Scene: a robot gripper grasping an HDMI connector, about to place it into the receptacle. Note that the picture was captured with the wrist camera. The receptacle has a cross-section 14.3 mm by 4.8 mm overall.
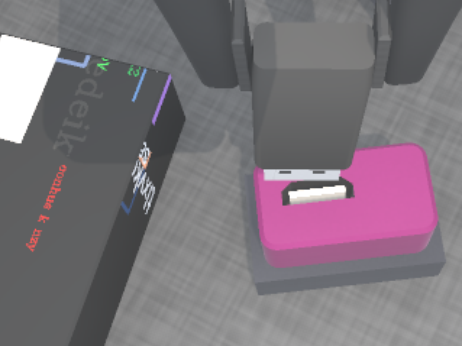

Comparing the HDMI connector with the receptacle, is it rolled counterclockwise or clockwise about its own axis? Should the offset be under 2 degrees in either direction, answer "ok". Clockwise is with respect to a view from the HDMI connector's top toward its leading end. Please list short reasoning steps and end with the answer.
Across its leading end, its midline runs from [264, 169] to [338, 169]
Matched to the receptacle, that would run from [264, 173] to [337, 166]
So it's rolled about 6° clockwise
Final answer: Clockwise

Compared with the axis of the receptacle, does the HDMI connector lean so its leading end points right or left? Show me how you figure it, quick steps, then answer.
Leading end at [301, 169]
30 mm back along its center line: [308, 98]
If it were straight, that would be at [297, 99]
The difference has a component of 11.0 px right
At about 6.45 px/mm, that's 11.0 / 6.45 = 1.7 mm
Its top leans asin(1.7 / 30) = 3° that way, so its leading end points left
Final answer: Left

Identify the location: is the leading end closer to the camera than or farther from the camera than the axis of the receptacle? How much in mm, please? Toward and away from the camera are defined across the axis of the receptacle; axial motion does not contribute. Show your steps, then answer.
Leading end at [301, 169], receptacle at [317, 190]
Gap along the axis ≈ 8.5 mm
Pushed straight in, it lands at [301, 185]
Its miss has a component of 5.5 px farther from the camera
Scale that way ≈ 4.71 px/mm
Offset = 5.5 / 4.71 = 1.2 mm
Final answer: Farther, 1.2 mm

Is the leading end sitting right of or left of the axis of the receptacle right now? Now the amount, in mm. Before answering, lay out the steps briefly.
Leading end at [301, 169], receptacle at [317, 190]
Gap along the axis ≈ 8.5 mm
Pushed straight in, it lands at [301, 185]
Its miss has a component of 15.2 px left
Scale that way ≈ 5.04 px/mm
Offset = 15.2 / 5.04 = 3.0 mm
Final answer: Left, 3.0 mm
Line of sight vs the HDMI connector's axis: 22 degrees
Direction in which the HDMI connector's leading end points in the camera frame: [0.02, 0.34, 0.94]
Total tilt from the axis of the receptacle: 3 degrees
